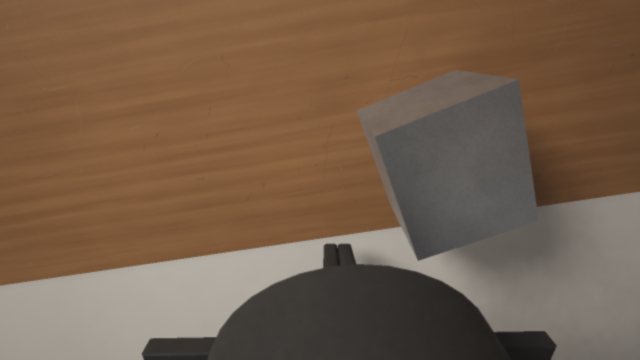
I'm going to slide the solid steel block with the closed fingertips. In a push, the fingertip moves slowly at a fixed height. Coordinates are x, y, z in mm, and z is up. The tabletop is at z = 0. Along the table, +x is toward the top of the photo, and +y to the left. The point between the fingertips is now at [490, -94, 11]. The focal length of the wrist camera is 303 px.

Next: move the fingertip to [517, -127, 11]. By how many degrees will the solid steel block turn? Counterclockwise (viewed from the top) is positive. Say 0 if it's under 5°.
23
